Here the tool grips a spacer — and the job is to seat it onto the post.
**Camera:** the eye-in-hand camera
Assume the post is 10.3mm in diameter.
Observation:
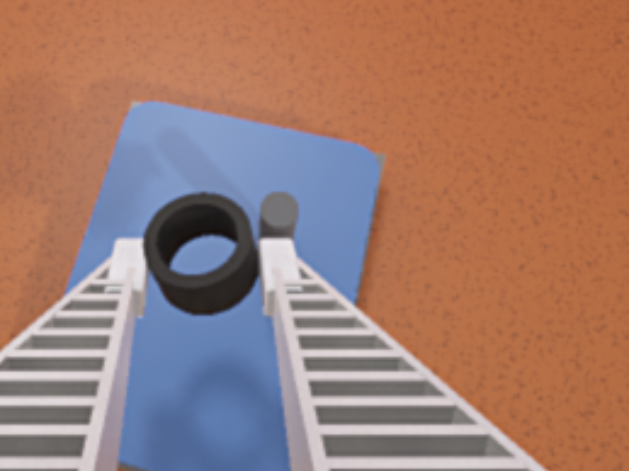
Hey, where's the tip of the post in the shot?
[279, 209]
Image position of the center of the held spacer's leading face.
[207, 268]
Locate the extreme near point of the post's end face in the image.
[279, 227]
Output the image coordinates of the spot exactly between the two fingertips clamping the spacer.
[203, 251]
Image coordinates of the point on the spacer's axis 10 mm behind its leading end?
[200, 248]
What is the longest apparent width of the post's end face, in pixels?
39 px
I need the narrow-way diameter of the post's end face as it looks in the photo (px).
36 px
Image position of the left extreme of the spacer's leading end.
[157, 271]
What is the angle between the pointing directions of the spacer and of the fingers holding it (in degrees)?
62.6 deg
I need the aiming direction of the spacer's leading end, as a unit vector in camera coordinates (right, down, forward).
[0.18, 0.56, 0.81]
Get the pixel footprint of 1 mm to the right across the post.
3.8
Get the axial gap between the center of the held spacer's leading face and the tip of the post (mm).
6.0 mm
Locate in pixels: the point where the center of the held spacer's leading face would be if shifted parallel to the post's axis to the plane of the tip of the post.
[208, 275]
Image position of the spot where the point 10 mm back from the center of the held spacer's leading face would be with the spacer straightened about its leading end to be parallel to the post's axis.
[205, 257]
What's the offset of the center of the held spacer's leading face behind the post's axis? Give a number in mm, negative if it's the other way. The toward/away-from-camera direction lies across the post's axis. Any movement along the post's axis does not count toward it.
-18.4
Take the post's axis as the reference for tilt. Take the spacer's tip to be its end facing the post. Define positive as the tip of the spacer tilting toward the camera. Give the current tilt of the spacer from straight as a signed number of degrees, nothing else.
13.3
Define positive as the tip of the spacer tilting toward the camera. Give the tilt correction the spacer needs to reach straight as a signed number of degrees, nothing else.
-13.3
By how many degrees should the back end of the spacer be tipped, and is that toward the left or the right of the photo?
7.9°, toward the right.
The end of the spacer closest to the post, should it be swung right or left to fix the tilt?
It should be swung left.
